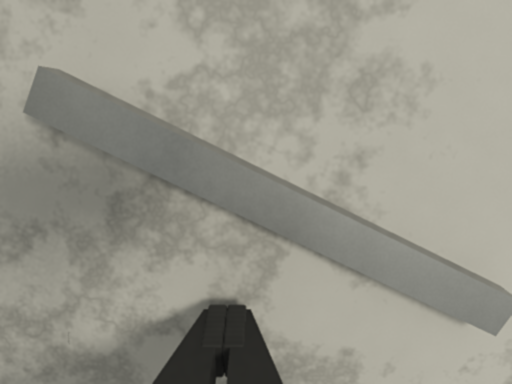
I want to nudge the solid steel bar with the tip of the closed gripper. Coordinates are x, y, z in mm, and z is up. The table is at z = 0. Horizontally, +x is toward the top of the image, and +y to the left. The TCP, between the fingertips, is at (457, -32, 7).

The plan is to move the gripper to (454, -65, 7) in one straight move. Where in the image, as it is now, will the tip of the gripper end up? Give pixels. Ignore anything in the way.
(311, 325)

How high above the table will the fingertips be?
7 mm

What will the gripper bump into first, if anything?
Nothing
